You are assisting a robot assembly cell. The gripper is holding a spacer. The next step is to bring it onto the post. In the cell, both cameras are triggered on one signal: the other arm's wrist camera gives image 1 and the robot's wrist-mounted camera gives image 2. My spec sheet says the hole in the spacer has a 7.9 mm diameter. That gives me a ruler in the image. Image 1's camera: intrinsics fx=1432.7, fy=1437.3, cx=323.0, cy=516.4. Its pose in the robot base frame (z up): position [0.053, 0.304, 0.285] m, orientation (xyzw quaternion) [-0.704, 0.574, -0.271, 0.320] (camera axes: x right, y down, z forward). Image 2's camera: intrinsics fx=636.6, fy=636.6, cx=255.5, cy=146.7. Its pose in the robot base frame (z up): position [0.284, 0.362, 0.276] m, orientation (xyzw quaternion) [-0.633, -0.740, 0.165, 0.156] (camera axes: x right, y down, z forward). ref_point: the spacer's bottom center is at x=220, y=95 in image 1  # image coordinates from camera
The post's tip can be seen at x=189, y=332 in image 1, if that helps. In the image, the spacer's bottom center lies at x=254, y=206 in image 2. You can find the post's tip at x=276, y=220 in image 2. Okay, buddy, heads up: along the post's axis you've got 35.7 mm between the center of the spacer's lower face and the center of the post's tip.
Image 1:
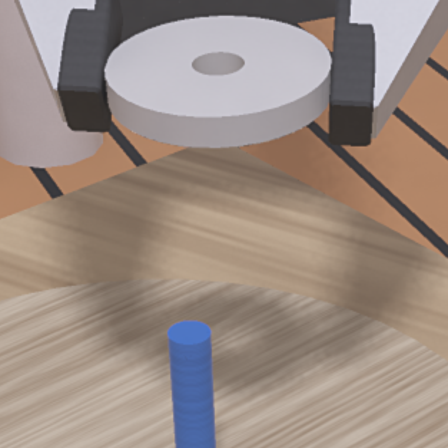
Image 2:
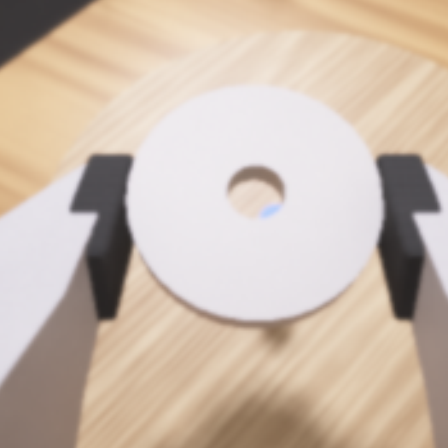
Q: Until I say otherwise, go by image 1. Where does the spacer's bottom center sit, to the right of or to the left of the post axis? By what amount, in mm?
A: Right, 7 mm

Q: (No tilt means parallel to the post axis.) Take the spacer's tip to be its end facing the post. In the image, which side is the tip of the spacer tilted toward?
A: Right

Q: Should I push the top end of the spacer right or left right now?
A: Right

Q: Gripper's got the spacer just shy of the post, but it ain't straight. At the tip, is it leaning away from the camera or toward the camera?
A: Away

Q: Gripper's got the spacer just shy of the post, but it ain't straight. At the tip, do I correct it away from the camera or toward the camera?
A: Toward

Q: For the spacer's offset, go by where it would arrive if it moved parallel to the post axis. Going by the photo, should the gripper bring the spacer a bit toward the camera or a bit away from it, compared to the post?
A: A bit toward the camera, 10 mm.

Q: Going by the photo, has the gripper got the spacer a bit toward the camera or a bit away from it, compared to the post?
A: A bit away from the camera, 10 mm.
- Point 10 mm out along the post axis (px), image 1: x=186, y=278
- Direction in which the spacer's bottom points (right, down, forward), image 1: [0.02, 0.74, 0.68]
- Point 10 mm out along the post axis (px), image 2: x=279, y=202
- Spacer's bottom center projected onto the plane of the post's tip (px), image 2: x=250, y=274
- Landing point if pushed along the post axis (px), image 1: x=227, y=298

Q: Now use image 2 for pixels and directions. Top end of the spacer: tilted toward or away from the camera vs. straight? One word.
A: away

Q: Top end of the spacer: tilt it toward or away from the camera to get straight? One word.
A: toward
